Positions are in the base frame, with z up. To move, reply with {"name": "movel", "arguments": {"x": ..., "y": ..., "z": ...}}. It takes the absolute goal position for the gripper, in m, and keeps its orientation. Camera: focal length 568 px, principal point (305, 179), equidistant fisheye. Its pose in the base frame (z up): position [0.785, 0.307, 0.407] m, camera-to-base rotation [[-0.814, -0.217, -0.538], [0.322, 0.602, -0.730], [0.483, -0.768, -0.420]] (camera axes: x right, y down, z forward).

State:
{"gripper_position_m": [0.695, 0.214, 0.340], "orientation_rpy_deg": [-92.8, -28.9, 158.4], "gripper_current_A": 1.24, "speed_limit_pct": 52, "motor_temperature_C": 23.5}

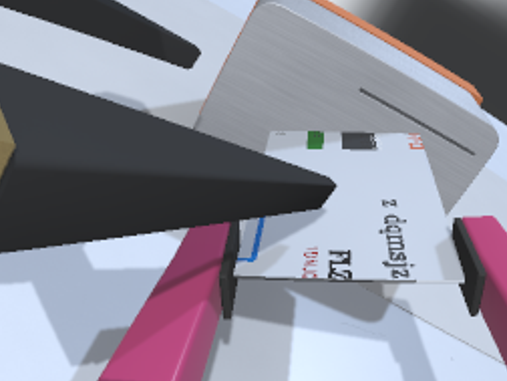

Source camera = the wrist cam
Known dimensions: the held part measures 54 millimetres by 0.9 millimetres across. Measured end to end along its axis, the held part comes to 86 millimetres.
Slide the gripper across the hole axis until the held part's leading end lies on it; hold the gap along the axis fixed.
{"name": "movel", "arguments": {"x": 0.671, "y": 0.224, "z": 0.353}}

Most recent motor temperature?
23.5 C
